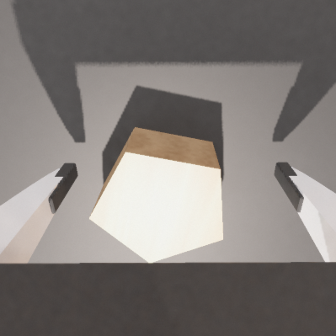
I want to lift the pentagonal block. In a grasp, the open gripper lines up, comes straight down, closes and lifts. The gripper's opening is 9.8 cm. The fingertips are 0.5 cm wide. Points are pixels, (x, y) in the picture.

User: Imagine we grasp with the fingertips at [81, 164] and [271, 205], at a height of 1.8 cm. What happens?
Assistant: It's held firmly, and lifts cleanly.
